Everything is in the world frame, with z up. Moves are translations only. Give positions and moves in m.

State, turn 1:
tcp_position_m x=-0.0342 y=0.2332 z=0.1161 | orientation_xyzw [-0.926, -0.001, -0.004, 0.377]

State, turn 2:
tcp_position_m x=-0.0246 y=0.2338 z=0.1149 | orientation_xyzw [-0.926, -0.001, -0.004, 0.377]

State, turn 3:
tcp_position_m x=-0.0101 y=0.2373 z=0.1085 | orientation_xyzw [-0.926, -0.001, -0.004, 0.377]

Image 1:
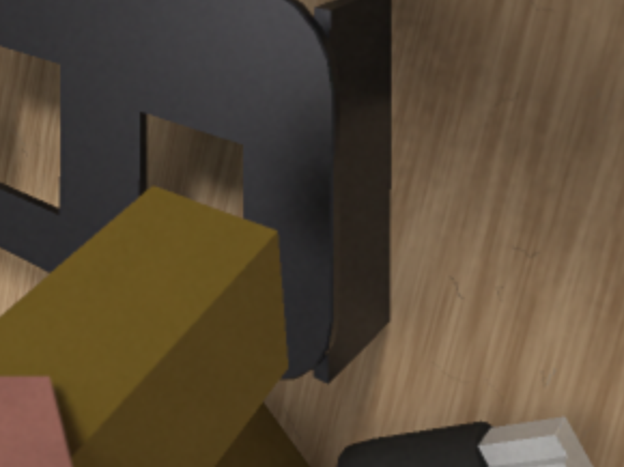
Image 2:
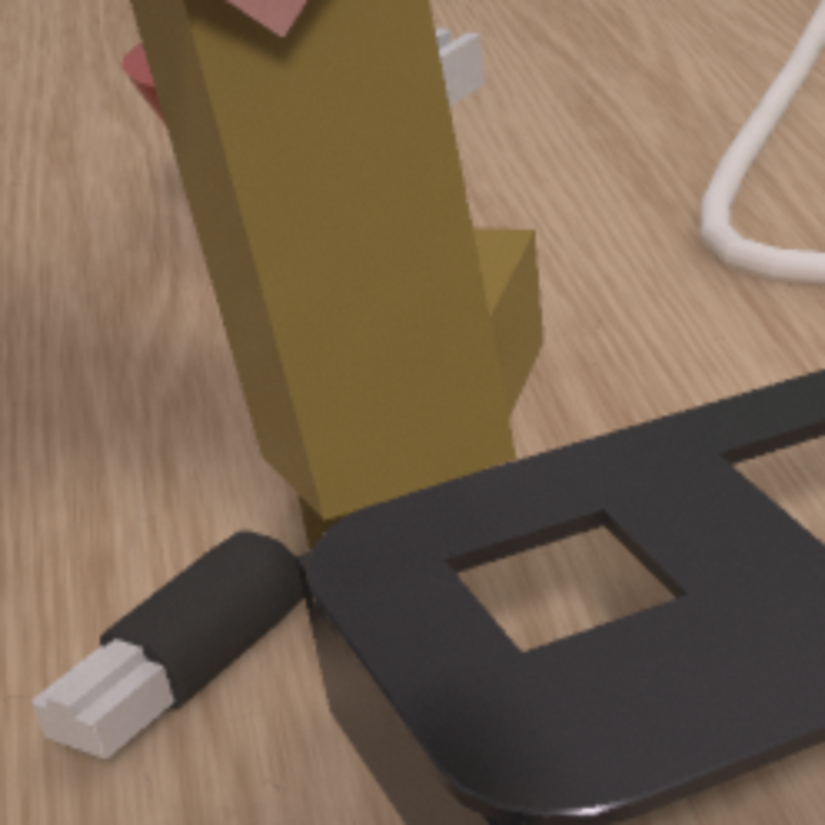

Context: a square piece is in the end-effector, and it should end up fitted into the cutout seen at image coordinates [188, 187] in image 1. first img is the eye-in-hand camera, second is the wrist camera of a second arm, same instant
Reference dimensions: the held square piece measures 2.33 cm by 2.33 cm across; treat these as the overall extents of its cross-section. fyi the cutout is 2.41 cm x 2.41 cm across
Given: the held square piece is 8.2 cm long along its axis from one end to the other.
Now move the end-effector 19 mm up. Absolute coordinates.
x=-0.0101 y=0.2373 z=0.1275
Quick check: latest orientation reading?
[-0.926, -0.001, -0.004, 0.377]
